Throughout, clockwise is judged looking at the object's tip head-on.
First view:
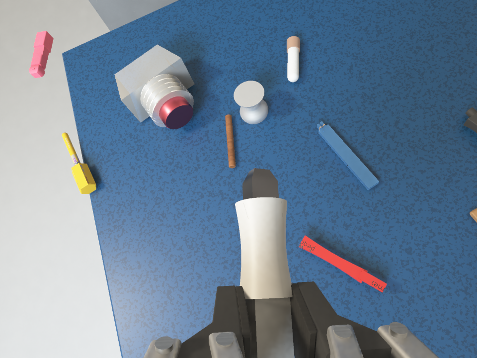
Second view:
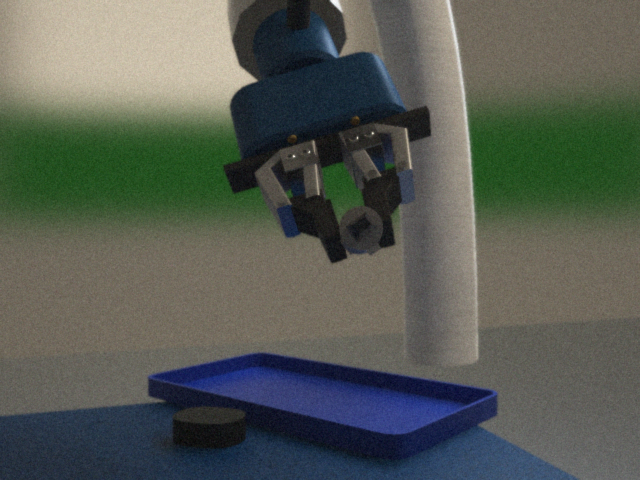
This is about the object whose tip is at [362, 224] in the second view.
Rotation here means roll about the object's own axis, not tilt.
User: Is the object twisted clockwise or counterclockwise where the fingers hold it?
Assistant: Counterclockwise
